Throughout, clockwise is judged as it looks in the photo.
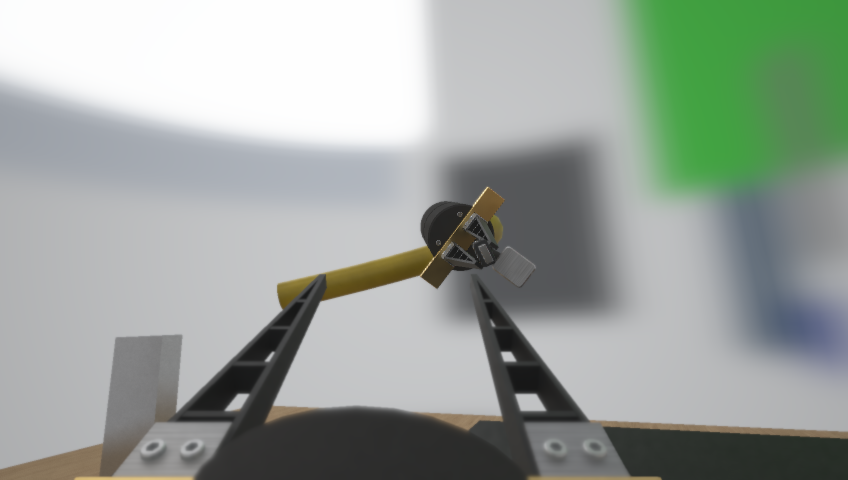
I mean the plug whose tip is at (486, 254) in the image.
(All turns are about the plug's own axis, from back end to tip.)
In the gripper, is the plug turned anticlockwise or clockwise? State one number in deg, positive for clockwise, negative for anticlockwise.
28
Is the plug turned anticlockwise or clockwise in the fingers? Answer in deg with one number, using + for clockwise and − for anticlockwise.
28
